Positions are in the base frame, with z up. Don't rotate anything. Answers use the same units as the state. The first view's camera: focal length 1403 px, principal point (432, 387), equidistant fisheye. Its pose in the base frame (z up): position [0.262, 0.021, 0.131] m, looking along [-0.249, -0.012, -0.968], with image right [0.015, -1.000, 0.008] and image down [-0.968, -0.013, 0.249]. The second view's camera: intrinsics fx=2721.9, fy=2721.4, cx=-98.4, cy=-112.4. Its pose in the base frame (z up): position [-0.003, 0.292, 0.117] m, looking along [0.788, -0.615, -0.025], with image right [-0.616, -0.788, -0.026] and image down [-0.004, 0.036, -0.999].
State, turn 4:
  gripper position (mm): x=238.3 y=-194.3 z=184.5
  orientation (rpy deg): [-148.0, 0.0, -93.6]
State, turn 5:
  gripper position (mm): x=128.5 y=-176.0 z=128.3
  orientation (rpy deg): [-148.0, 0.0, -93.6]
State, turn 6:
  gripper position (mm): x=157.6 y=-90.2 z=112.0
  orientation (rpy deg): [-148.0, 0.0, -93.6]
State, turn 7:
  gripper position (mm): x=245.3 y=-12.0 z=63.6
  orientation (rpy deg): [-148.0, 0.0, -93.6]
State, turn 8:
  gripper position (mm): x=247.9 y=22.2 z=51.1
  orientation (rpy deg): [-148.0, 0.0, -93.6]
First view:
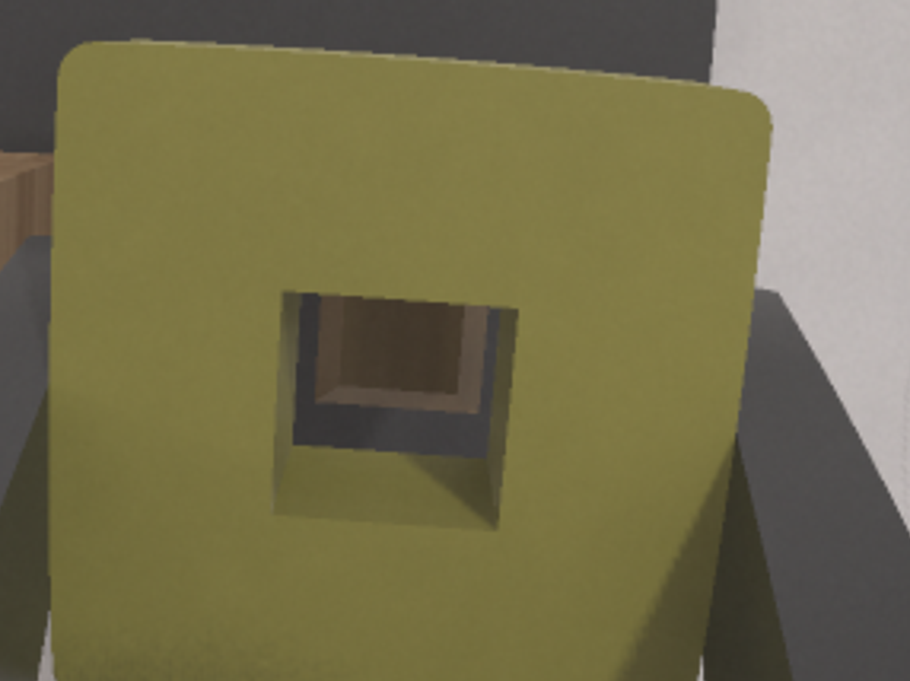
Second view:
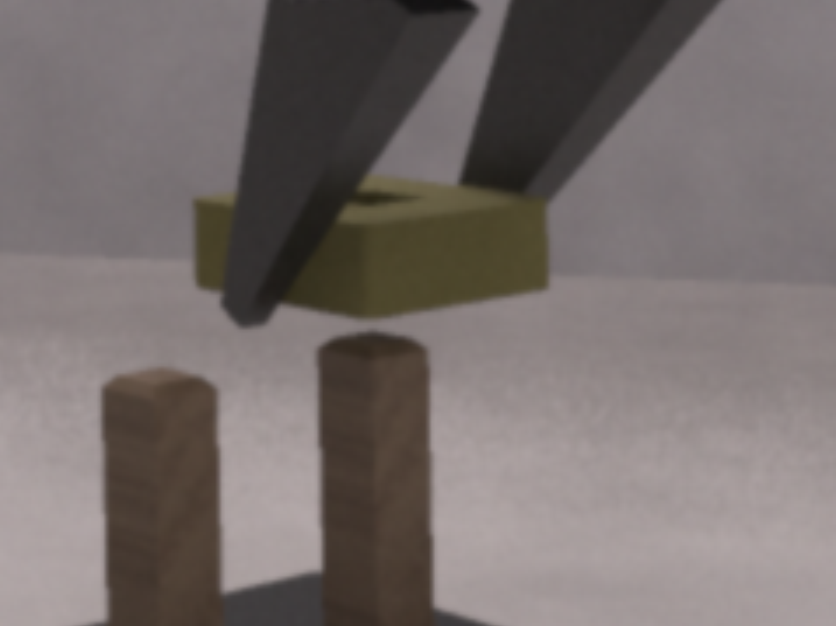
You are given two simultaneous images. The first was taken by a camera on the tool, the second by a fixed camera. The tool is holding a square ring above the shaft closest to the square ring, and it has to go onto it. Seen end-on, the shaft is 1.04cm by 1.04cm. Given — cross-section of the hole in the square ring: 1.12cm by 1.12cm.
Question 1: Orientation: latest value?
[-148.0, 0.0, -93.6]
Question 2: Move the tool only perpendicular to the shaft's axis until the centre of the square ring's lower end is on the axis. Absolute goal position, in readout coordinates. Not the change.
x=247.9 y=22.0 z=51.1
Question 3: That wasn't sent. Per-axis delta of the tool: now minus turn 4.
x=9.6 y=216.5 z=-133.4
